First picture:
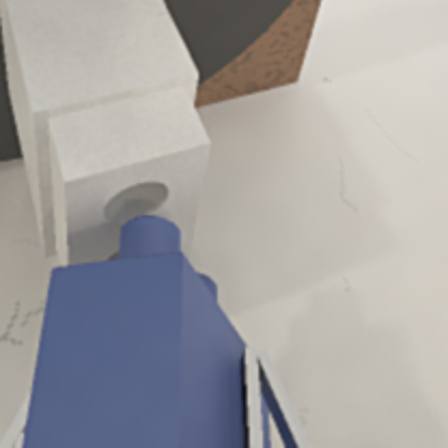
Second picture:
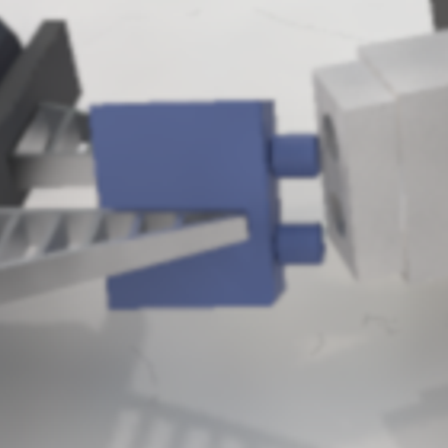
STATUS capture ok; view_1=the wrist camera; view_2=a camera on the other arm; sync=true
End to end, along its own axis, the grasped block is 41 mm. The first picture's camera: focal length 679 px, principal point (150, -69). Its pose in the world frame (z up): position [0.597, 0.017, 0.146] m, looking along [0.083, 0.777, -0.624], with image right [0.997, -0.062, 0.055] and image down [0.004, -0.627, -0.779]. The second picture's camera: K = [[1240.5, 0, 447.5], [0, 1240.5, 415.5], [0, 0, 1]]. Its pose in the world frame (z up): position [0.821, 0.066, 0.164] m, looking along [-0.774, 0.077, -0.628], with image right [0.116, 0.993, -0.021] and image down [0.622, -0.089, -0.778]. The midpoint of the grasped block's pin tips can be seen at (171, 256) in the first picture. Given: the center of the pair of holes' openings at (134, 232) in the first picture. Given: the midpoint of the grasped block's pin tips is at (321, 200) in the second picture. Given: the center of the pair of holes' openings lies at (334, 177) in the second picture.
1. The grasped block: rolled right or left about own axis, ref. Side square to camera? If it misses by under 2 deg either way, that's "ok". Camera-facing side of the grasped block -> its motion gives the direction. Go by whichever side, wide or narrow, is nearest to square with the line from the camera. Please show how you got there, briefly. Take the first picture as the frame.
Across its tip, its midline runs from (145, 260) to (197, 253)
Square to the camera, that would run from (143, 255) to (199, 258)
So it's rolled about 20° left
Answer: Left
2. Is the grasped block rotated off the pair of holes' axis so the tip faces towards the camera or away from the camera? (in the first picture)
Away
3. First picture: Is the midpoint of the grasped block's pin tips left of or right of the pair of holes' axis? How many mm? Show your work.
Tip at (171, 256), pair of holes at (134, 232)
Gap along the axis ≈ 4.2 mm
Pushed straight in, it lands at (161, 230)
Its miss has a component of 26.7 px right
Scale that way ≈ 6.78 px/mm
Offset = 26.7 / 6.78 = 3.9 mm
Answer: Right, 3.9 mm
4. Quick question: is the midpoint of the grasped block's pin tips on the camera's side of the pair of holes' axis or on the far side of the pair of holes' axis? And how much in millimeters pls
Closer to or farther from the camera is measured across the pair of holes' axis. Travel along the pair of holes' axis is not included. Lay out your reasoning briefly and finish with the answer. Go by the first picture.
The first picture: tip at (171, 256), pair of holes at (134, 232)
The second picture: tip at (321, 200), pair of holes at (334, 177)
Let g be the gap along the axis, d the offset away from the first picture's camera, and s the offset to the right in the first picture
s ≈ 3.9 mm
In the first picture it looks 4.9 mm out along the axis: 0.9 g + 0.43 d - 0.01 s = 4.9
In the second picture it looks 3.6 mm across the axis (down is positive): 0.96 d + 0.28 s = 3.6
Solving: g = 4.2 mm, d = 2.6 mm
Answer: Far side, 2.6 mm
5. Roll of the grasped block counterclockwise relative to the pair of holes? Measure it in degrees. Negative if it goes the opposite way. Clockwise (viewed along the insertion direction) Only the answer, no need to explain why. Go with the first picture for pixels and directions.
24
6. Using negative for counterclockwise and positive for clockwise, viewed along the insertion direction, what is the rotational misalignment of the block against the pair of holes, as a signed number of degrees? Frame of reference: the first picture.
-24°
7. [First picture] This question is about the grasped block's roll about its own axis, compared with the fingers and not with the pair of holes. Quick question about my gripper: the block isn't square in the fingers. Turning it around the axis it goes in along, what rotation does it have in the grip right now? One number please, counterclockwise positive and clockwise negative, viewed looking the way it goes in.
24°
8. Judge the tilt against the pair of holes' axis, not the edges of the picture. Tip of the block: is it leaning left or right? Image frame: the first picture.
Right.
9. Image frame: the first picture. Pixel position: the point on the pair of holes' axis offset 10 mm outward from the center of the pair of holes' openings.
(156, 300)
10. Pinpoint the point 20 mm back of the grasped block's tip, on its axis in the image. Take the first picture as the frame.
(165, 418)
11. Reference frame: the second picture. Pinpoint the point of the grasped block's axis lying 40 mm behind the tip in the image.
(114, 204)
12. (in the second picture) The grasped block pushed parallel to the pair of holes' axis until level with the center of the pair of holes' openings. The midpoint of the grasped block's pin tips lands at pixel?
(342, 195)
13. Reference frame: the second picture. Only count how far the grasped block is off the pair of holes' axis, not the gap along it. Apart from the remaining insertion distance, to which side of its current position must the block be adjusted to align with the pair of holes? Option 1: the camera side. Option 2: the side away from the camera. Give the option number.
2
